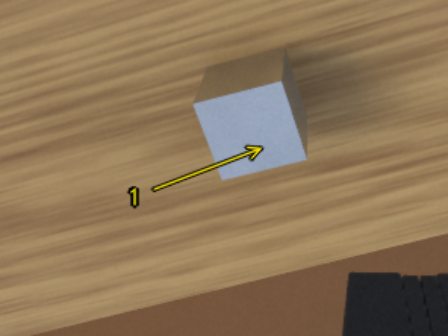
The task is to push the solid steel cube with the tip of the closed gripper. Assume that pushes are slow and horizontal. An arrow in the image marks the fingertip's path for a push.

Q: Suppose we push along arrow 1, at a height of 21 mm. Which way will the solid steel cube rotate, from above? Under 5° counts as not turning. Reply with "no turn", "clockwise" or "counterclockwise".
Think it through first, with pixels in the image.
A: The push goes from (153, 189) to (260, 148).
In the image, it goes mostly right.
The center of mass is at (254, 111). Projected to the push's height, it's at (252, 122).
The push's line passes below the center of mass.
Pushing right, below the center of mass, turns it counterclockwise.
Answer: counterclockwise
